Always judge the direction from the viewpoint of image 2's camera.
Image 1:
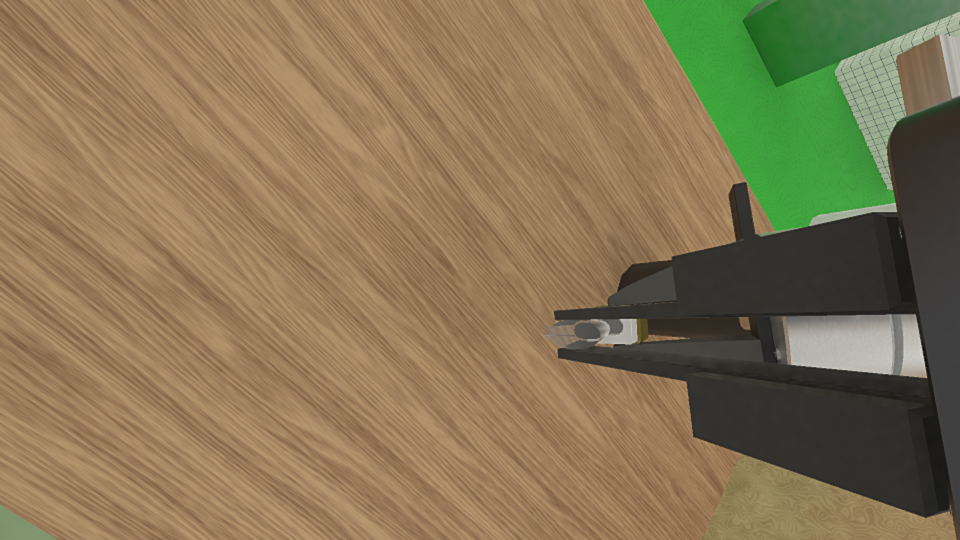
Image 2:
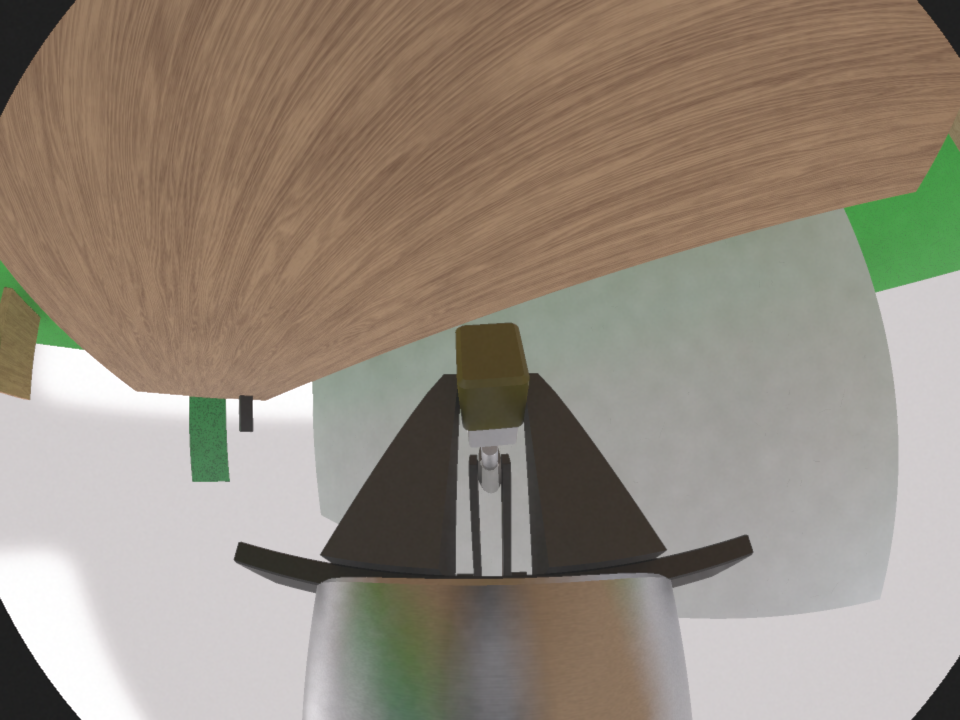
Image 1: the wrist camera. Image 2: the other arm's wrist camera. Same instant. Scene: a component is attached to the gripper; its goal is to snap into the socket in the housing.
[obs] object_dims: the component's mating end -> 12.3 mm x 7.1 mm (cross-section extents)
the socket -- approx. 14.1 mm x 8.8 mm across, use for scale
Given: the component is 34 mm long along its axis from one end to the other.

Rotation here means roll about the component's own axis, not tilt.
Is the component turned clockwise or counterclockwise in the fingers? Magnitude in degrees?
Counterclockwise, 4°
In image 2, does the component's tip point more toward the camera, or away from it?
Toward
